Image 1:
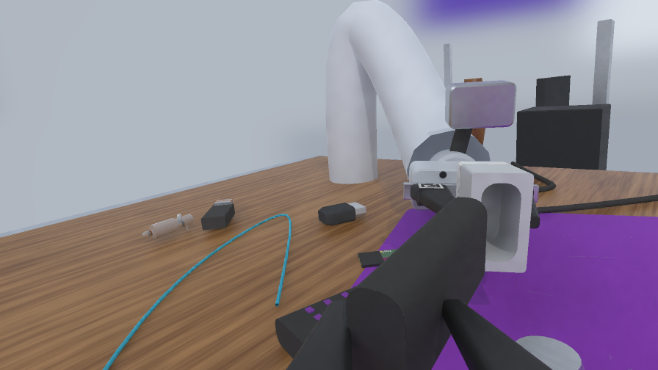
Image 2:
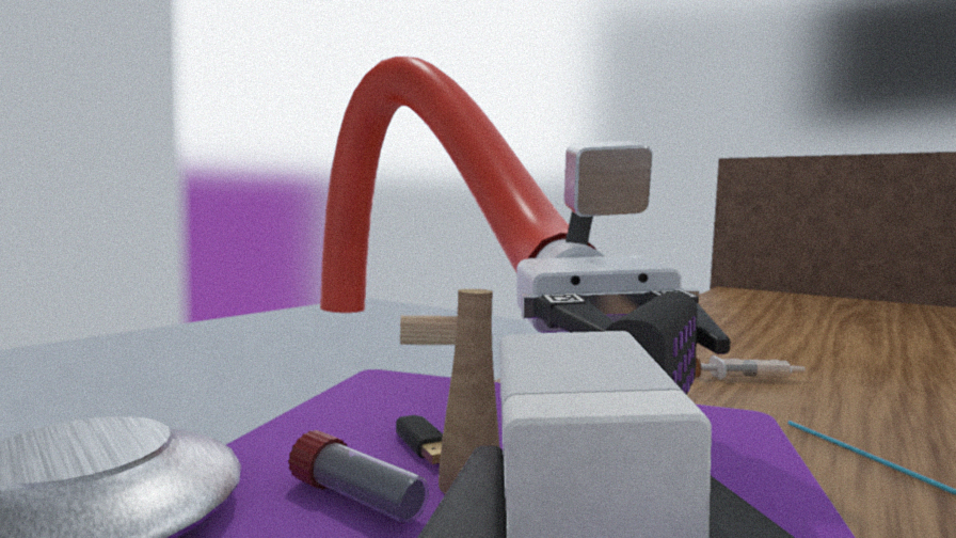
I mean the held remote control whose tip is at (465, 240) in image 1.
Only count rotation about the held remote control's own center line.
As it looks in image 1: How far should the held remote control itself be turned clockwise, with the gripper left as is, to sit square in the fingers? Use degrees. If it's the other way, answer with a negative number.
2

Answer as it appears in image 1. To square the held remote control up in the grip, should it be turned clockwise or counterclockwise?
clockwise
